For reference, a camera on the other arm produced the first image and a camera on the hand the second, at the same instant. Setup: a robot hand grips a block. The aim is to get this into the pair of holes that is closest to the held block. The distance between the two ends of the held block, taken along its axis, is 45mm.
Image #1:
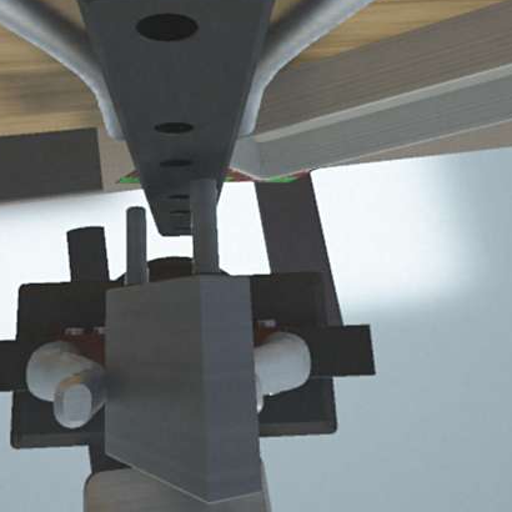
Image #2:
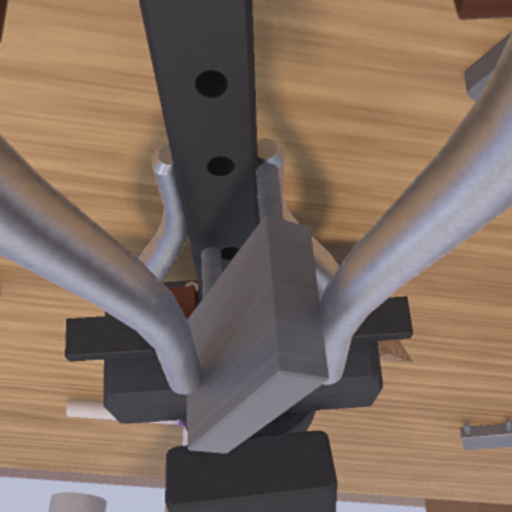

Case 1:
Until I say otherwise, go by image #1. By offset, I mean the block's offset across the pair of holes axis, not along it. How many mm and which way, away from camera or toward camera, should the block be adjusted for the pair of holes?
2.1 mm toward the camera.

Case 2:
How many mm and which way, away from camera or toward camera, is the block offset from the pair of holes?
2.1 mm away from the camera.

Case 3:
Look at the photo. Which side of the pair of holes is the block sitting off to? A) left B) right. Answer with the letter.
A

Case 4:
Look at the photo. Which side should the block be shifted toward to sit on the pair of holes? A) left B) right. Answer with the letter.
B

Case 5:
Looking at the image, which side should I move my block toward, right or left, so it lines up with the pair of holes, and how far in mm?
Right, 2.2 mm
